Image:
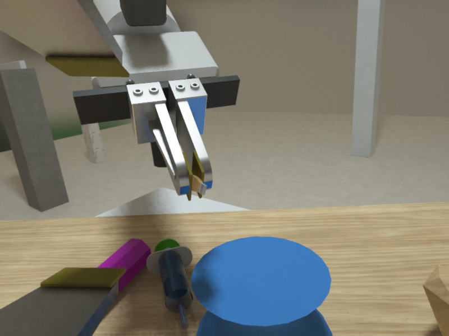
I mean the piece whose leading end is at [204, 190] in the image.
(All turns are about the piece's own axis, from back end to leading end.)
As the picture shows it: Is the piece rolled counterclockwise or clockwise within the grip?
clockwise

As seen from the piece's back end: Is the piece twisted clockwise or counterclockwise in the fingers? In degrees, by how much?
22° counterclockwise

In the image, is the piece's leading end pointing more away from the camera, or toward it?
toward
